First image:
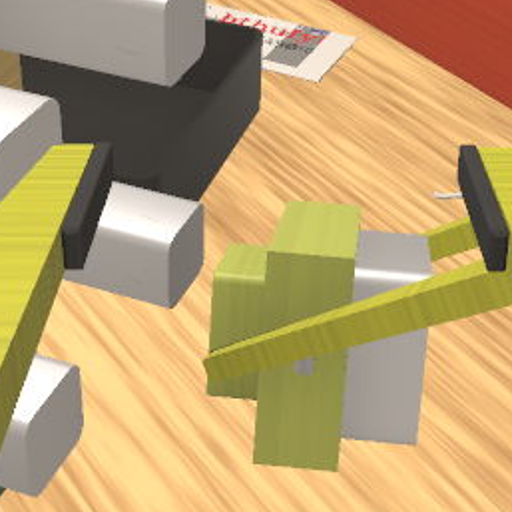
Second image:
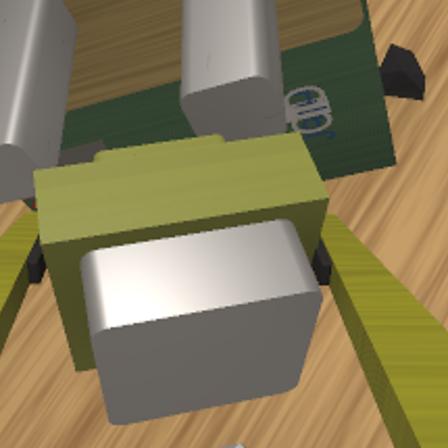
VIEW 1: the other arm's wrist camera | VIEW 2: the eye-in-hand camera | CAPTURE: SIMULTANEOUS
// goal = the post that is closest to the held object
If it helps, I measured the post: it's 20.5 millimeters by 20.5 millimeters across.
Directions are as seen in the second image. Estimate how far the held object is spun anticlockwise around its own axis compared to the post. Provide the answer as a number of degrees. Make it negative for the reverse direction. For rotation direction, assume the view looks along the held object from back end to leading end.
-22

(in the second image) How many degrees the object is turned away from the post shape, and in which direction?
22° clockwise

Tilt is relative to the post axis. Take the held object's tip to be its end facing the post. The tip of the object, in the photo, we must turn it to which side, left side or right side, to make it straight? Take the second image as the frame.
right

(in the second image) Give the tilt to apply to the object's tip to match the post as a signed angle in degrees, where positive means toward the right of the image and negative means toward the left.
+13°

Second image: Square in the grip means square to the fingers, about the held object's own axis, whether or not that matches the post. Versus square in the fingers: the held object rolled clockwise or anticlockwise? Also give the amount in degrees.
Anticlockwise, 1°

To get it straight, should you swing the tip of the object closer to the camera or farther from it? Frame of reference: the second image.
closer

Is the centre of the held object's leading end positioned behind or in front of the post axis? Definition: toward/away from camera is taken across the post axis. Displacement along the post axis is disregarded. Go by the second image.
Behind
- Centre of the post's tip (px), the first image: x=187, y=255
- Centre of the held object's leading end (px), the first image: x=218, y=316
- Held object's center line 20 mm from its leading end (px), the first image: x=309, y=324
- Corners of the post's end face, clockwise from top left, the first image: x=204, y=197, x=204, y=266, x=169, y=315, x=167, y=244
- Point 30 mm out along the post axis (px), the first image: x=307, y=287
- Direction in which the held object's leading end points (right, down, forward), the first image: [-0.99, -0.09, 0.05]
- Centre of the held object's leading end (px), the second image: x=161, y=188
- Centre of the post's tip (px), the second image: x=234, y=116
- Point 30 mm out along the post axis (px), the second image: x=238, y=227
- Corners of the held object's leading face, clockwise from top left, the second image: x=92, y=151, x=224, y=132, x=219, y=218, x=105, y=237
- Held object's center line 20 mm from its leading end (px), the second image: x=179, y=258
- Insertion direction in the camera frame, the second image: [0.01, -0.85, 0.53]
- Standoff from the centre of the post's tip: 15.4 mm
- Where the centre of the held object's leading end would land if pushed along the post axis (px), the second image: x=163, y=135
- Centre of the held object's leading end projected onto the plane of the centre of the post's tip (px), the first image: x=154, y=299

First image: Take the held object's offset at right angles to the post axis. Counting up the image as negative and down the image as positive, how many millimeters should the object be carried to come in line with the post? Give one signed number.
-11.4 mm

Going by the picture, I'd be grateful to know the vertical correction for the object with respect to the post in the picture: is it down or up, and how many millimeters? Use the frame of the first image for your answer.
Up, 11.4 mm
